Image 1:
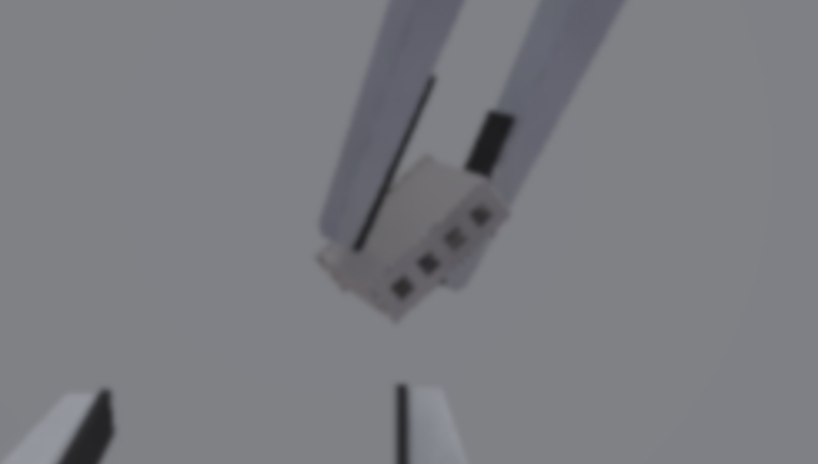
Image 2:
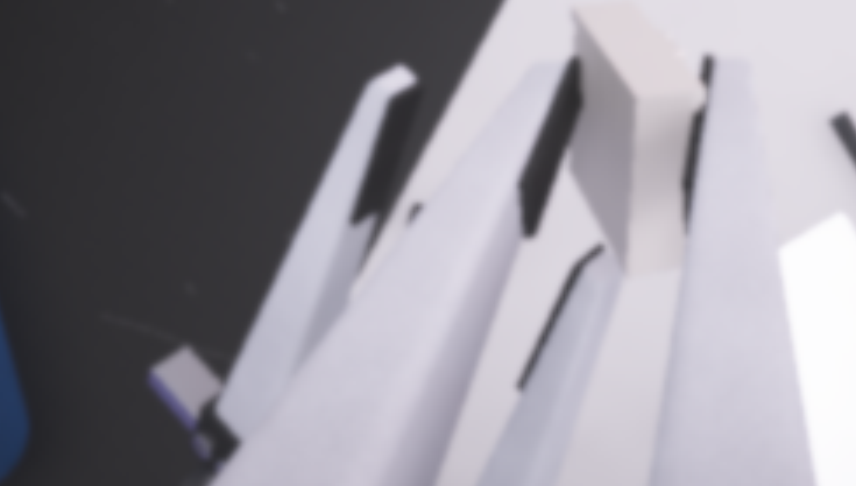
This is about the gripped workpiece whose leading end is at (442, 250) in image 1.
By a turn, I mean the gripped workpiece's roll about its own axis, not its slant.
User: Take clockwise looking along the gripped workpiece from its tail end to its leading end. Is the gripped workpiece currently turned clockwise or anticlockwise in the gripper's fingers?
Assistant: anticlockwise

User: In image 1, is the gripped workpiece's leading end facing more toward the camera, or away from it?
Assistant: toward
